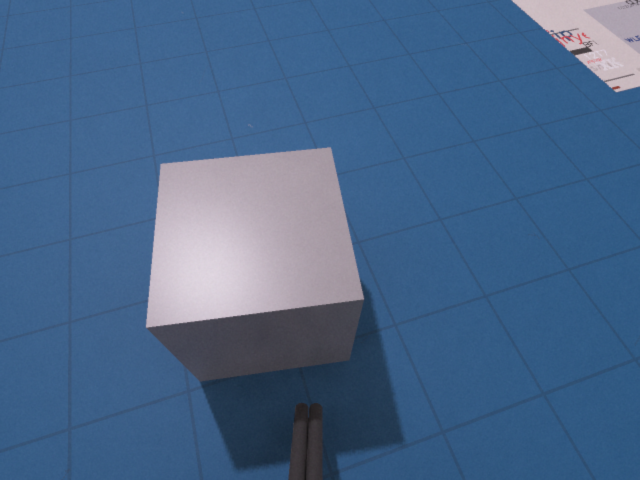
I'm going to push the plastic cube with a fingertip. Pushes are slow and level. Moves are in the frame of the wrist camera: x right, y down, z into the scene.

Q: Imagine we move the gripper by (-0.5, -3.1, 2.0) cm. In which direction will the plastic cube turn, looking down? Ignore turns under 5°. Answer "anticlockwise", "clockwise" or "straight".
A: anticlockwise
